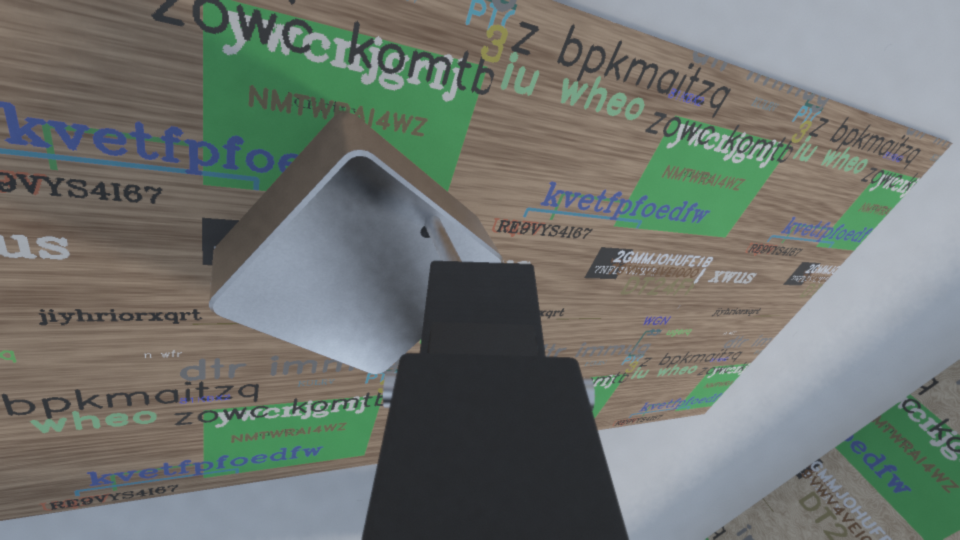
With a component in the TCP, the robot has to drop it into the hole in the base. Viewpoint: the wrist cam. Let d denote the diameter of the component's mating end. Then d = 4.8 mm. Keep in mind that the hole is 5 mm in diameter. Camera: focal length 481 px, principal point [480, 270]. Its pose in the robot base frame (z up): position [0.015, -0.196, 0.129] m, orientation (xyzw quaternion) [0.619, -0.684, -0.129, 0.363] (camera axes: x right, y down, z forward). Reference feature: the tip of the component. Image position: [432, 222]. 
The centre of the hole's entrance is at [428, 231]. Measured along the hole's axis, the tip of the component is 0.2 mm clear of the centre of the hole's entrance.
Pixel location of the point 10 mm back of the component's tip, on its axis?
[442, 242]

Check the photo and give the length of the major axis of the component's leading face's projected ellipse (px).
16

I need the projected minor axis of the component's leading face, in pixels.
13

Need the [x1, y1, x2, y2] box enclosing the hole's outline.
[420, 224, 436, 238]

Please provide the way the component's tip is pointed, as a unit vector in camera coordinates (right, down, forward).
[-0.34, -0.61, 0.71]

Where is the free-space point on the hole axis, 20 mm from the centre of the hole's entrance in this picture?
[448, 274]

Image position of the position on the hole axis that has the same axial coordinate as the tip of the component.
[428, 231]

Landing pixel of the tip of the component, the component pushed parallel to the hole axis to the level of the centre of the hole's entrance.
[432, 222]

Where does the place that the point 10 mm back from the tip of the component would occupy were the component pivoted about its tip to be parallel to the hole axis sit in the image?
[442, 243]

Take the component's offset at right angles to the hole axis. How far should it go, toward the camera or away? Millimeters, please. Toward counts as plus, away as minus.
-2.2 mm

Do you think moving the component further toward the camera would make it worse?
Yes

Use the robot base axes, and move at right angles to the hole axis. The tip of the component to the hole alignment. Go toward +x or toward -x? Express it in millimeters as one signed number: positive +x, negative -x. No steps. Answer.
-2.8

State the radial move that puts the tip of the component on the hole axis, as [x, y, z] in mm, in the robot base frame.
[-2.8, 1.3, 0.0]

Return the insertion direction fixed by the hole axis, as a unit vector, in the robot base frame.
[0.00, 0.00, -1.00]

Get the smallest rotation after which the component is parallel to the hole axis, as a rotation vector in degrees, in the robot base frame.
[0, -1, 0]

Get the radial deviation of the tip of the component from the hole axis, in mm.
3.1
